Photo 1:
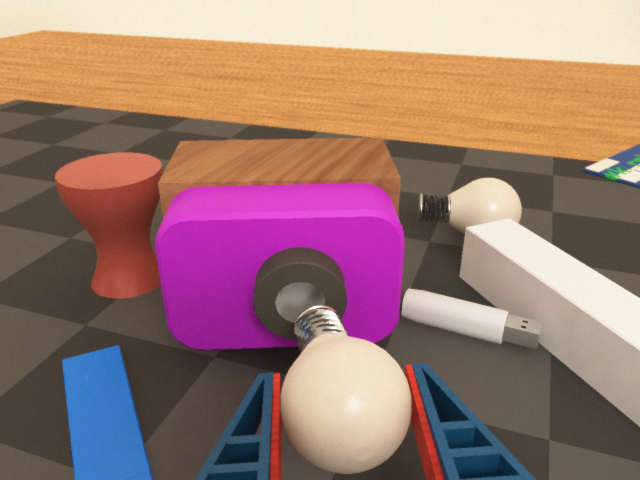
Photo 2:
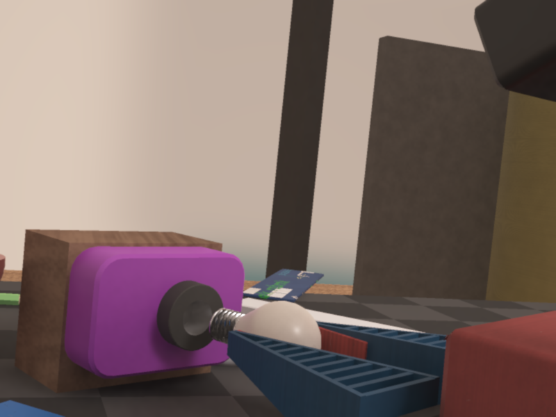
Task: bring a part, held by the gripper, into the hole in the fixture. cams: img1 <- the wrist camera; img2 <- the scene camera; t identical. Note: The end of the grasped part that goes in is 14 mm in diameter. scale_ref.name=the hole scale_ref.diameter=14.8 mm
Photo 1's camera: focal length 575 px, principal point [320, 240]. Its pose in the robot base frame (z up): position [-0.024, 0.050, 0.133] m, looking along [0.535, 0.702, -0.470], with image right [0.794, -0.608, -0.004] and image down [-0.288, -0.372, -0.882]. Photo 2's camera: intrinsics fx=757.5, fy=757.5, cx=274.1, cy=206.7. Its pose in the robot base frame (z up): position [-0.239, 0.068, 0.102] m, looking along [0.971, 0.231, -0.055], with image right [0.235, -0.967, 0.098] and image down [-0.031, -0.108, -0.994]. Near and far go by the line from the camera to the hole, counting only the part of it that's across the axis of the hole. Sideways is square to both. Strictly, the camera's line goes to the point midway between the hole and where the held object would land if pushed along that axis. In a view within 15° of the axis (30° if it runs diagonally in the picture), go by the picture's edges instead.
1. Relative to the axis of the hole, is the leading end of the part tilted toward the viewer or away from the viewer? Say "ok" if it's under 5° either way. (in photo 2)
Toward
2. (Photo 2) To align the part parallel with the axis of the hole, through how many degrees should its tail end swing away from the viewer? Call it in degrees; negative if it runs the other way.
-9
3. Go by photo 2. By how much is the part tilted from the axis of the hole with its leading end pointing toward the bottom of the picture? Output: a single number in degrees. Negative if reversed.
3
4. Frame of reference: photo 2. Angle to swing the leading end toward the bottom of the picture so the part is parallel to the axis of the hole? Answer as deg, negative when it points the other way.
-3
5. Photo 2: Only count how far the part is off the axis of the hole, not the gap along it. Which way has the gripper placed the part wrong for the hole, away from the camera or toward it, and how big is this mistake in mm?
Away from the camera, 5 mm.
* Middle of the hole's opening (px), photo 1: [300, 303]
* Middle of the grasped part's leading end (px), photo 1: [317, 323]
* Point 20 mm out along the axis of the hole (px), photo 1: [301, 345]
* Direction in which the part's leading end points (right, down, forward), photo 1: [-0.21, -0.46, 0.86]
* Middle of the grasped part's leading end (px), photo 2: [219, 324]
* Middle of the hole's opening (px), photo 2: [197, 317]
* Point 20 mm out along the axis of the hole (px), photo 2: [227, 328]
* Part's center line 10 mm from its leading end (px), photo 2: [238, 329]
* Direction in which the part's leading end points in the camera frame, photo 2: [-0.78, -0.11, 0.62]
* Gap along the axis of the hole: 9 mm
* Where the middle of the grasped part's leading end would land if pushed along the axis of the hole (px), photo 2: [206, 319]
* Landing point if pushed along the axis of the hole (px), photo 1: [315, 305]
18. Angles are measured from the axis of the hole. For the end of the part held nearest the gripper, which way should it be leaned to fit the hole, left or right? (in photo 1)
left
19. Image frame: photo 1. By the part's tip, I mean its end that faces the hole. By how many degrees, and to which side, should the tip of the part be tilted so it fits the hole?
10° to the right
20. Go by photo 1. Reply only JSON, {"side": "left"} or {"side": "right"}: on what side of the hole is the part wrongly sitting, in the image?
{"side": "right"}
